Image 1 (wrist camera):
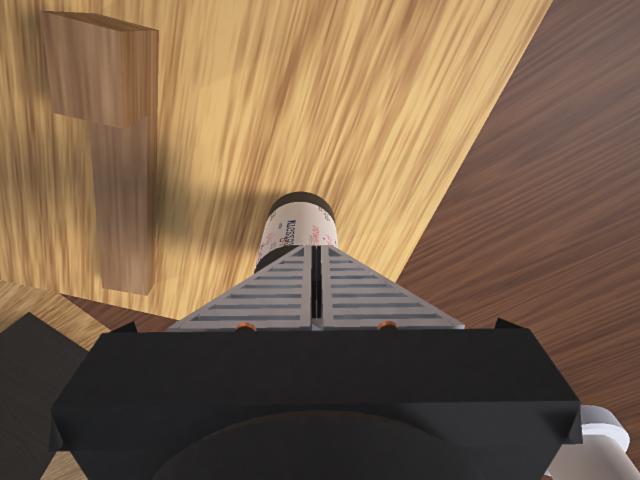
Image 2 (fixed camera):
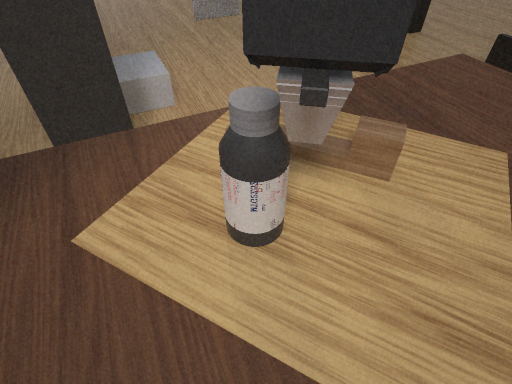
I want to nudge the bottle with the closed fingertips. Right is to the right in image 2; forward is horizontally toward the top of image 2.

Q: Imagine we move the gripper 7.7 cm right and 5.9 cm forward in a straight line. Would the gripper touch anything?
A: No
